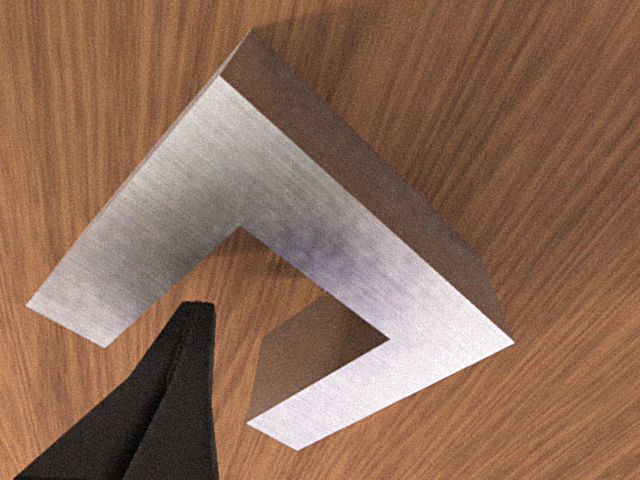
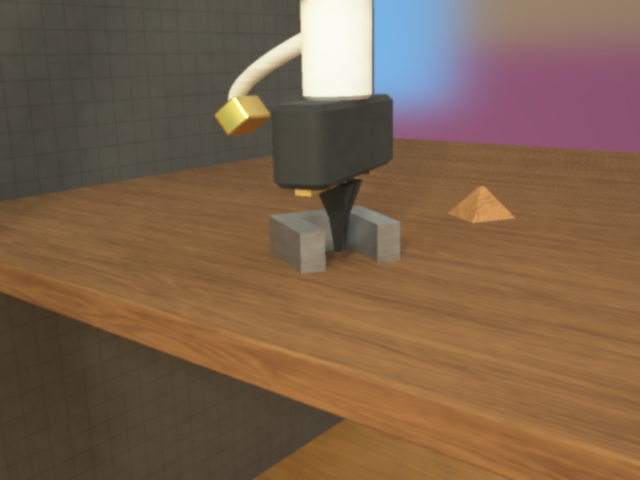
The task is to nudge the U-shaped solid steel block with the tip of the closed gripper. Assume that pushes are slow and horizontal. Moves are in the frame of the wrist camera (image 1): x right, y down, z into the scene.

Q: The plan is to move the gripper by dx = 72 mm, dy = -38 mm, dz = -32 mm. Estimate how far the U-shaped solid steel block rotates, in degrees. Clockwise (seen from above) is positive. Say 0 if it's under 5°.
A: 0

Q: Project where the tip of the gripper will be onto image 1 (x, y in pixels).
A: (493, 155)

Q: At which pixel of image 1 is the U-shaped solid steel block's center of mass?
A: (295, 265)

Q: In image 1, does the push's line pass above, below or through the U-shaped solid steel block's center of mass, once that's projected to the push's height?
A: Through it

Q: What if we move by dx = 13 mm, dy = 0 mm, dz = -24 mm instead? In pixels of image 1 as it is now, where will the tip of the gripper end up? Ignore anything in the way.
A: (229, 323)
